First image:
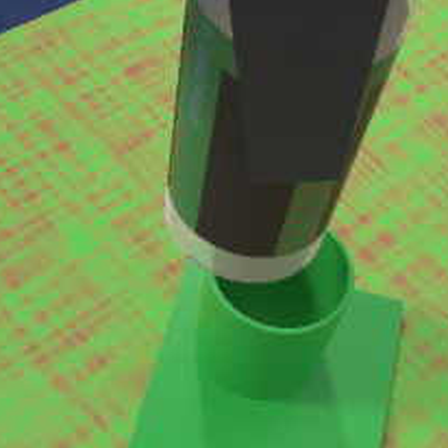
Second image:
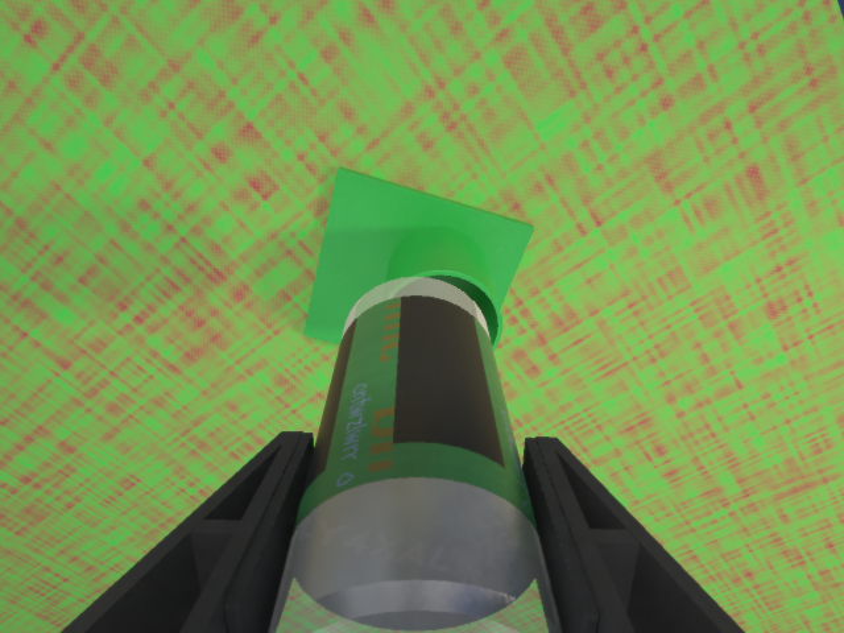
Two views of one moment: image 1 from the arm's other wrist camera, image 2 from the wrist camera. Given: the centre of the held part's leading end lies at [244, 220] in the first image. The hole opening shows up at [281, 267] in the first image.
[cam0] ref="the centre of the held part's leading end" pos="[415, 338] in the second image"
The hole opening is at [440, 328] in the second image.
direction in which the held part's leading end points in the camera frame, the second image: [-0.01, -0.50, 0.86]
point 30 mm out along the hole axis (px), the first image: [302, 199]
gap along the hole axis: 3.1 cm
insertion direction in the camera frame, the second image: [0.01, -0.48, 0.88]
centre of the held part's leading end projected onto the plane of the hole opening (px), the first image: [230, 288]

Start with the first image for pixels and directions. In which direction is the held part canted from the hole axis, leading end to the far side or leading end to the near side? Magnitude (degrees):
near side, 2°
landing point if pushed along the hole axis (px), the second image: [418, 288]
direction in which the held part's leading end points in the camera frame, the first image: [-0.22, 0.44, 0.87]

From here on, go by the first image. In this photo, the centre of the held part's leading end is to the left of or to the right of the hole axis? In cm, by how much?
left, 1.2 cm

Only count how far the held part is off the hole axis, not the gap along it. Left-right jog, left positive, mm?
-12 mm
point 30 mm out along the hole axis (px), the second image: [442, 382]

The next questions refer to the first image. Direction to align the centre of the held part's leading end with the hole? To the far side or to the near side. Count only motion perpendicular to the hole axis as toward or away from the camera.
far side

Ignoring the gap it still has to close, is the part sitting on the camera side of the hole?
Yes

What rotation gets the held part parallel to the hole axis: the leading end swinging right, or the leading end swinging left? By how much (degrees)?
right, 1°
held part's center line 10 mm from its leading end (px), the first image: [251, 192]
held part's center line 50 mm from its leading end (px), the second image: [415, 498]

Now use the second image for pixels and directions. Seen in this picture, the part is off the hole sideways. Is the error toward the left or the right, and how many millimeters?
Toward the left, 7 mm
